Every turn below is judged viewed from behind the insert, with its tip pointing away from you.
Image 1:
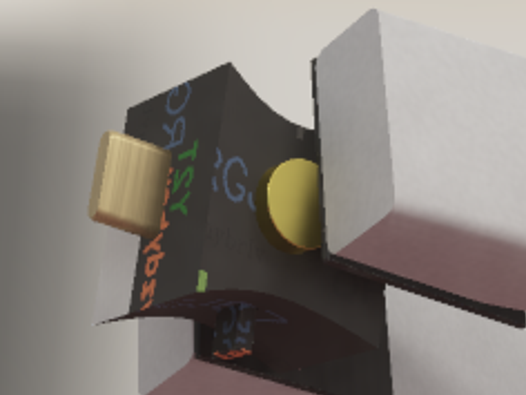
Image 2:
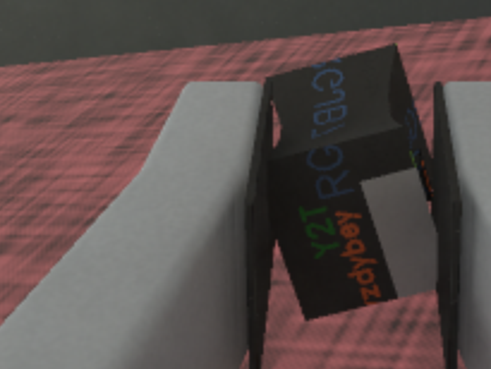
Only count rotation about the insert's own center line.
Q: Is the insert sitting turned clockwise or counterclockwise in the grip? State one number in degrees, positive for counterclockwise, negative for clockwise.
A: 16.1
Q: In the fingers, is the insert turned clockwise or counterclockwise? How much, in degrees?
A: counterclockwise, 16.1 deg
